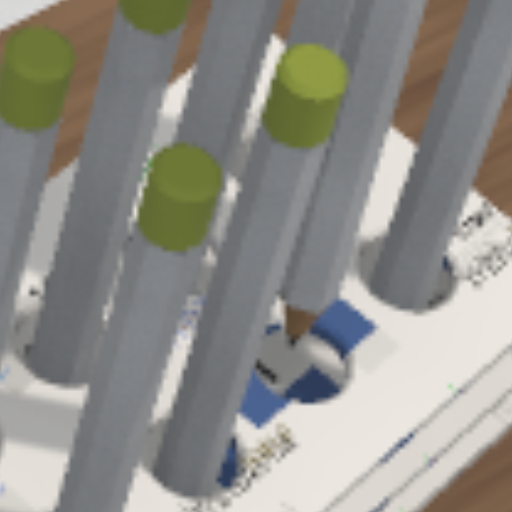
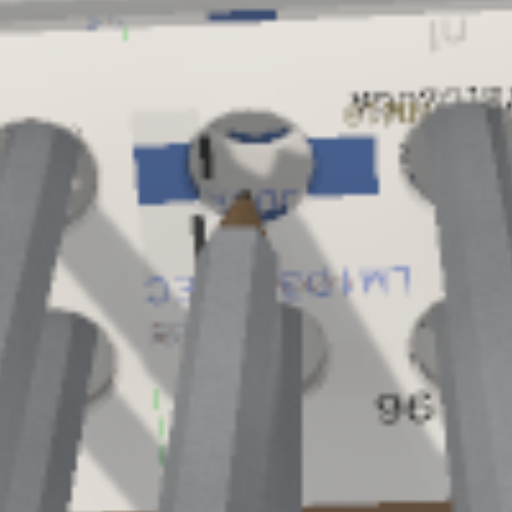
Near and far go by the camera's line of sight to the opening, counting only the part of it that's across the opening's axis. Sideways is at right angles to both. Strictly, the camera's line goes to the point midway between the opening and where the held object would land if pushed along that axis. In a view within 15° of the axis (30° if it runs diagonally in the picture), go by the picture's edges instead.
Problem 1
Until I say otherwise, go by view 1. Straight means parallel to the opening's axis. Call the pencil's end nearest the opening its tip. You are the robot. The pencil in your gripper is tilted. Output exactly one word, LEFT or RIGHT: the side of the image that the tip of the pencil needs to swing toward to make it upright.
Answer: LEFT
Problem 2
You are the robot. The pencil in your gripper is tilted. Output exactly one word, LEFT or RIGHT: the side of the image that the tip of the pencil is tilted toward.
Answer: RIGHT
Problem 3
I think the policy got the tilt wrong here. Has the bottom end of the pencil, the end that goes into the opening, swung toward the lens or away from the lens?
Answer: toward
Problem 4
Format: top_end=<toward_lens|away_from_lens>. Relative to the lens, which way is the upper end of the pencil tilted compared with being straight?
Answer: top_end=away_from_lens
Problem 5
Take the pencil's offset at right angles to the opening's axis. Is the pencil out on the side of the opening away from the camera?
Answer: Yes
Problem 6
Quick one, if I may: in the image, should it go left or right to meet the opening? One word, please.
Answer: right
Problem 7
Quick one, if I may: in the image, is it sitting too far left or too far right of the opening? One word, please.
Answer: left
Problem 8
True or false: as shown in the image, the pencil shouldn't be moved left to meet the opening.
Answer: True
